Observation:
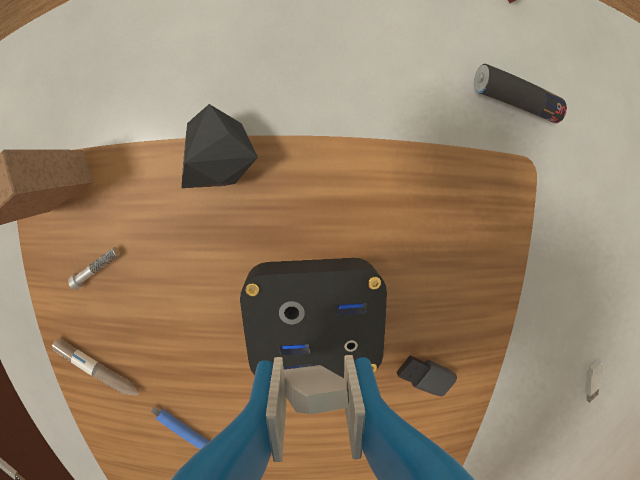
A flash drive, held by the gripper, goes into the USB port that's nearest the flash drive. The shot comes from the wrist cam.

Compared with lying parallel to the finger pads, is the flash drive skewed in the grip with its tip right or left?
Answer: Left
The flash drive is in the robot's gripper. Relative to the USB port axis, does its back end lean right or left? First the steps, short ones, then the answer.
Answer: Tip at (295, 371)
30 mm back along its center line: (314, 389)
If it were straight, that would be at (296, 428)
The difference has a component of 18.3 px right
At about 3.47 px/mm, that's 18.3 / 3.47 = 5.3 mm
Its back end leans asin(5.3 / 30) = 10° that way, so its tip points left
Answer: Right
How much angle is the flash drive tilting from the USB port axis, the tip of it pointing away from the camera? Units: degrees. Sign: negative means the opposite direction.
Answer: 26
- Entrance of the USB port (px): (294, 349)
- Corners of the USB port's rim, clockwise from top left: (279, 345), (308, 344), (309, 353), (279, 355)
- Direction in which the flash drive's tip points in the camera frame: [-0.25, 0.22, 0.94]
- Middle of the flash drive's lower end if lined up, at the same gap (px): (294, 371)
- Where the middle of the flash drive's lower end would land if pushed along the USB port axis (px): (294, 349)
